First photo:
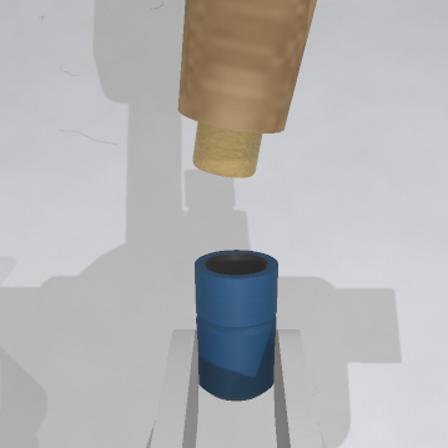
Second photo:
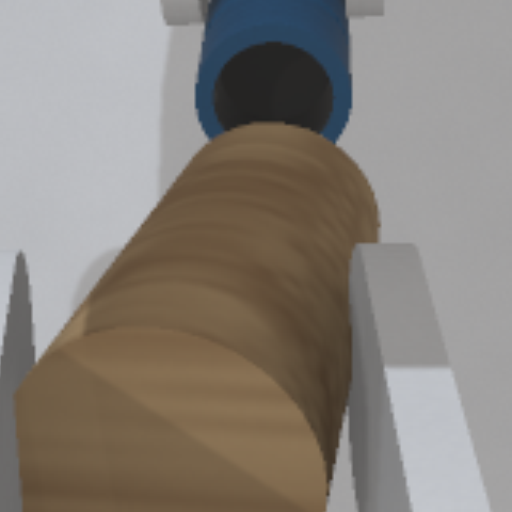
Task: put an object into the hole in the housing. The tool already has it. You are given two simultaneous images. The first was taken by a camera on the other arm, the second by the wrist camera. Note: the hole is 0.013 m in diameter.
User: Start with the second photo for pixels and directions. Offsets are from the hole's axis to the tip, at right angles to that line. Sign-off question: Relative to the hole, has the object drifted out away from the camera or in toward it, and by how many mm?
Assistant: Out away from the camera, 0.9 mm

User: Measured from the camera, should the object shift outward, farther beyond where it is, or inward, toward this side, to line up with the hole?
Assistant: Inward

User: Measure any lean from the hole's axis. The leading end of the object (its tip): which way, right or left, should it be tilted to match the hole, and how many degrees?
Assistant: Left, 9.8°

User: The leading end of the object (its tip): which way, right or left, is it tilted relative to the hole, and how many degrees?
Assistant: Right, 9.8°

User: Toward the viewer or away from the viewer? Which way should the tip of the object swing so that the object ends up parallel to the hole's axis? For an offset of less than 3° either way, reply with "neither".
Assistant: neither

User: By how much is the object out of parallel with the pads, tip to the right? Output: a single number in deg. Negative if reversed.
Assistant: 13.8

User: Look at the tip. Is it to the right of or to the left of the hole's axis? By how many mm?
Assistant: 2.5 mm right
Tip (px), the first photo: [223, 168]
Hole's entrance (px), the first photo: [236, 263]
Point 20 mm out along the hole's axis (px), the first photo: [236, 165]
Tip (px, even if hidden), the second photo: [293, 181]
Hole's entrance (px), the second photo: [273, 99]
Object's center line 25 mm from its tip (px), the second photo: [243, 293]
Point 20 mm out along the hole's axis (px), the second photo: [268, 176]
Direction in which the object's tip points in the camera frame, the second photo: [0.21, -0.50, 0.84]
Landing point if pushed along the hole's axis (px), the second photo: [295, 107]
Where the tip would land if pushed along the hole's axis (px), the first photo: [224, 261]
